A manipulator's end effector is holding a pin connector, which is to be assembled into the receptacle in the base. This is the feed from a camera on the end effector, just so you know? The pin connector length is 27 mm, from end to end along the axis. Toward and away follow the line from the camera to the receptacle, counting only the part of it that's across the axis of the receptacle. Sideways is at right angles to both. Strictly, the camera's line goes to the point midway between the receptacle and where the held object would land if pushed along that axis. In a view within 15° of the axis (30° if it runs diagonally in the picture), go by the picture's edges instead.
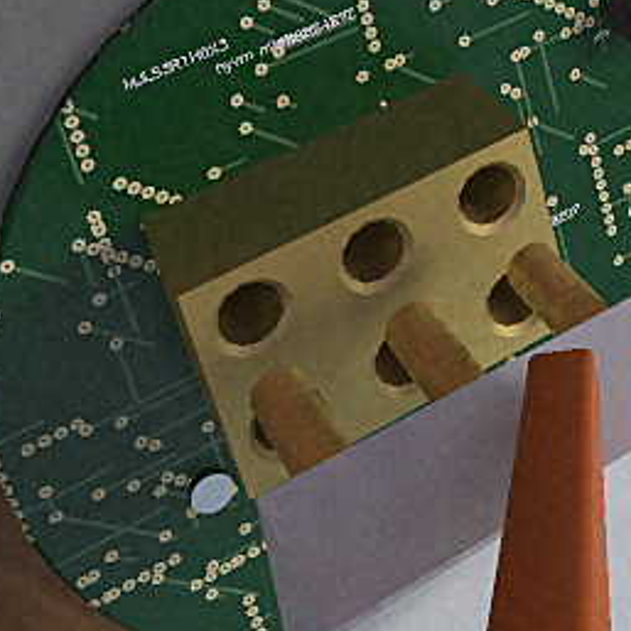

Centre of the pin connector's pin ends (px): (417,378)
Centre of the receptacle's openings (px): (392,309)
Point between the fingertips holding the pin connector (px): (593,540)
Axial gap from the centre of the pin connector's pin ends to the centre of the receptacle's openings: 9.7 mm
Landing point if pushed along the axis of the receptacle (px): (377,321)
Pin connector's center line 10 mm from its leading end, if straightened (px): (464,446)
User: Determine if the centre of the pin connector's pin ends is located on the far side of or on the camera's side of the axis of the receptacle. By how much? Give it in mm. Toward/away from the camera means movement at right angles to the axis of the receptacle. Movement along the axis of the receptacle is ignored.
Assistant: Far side, 0.1 mm
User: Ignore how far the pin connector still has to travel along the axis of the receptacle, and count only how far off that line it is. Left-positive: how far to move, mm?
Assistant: -1.7 mm
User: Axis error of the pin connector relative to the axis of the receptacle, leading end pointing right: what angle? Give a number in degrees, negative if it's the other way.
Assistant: -1
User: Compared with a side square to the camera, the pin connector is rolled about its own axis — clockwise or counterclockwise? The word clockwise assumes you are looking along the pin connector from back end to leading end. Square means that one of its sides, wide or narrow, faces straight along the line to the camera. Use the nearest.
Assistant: Clockwise
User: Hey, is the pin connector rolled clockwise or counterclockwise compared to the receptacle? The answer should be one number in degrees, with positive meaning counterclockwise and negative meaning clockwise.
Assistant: -5
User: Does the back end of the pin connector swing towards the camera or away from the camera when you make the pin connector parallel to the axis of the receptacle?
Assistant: Towards
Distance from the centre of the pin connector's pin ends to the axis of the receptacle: 1.7 mm
